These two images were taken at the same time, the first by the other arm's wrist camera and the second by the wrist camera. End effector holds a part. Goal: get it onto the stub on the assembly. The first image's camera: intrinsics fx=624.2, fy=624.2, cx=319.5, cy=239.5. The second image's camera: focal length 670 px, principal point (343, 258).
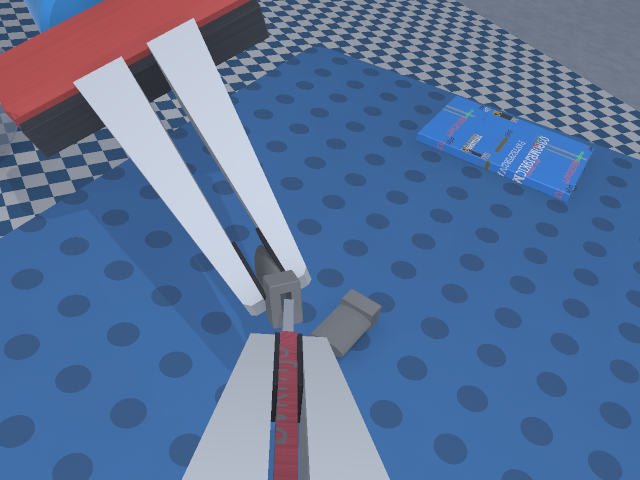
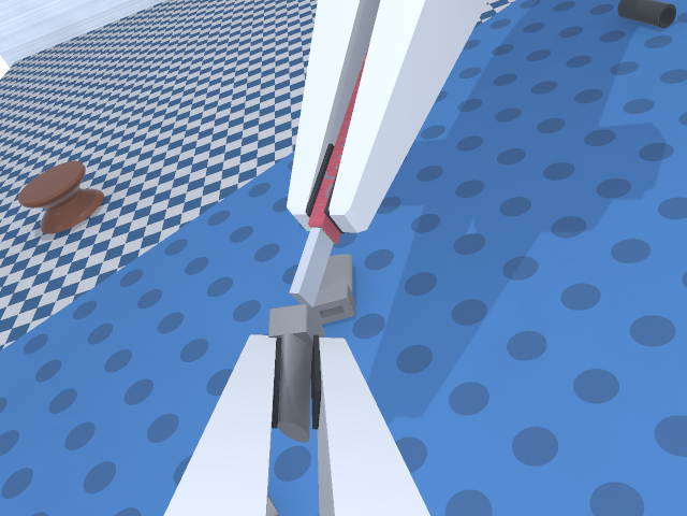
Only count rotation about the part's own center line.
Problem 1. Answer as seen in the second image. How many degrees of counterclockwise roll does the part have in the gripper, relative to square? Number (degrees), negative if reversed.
21

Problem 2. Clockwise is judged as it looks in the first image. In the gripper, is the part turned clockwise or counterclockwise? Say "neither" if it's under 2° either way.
Clockwise

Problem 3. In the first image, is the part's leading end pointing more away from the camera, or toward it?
Toward
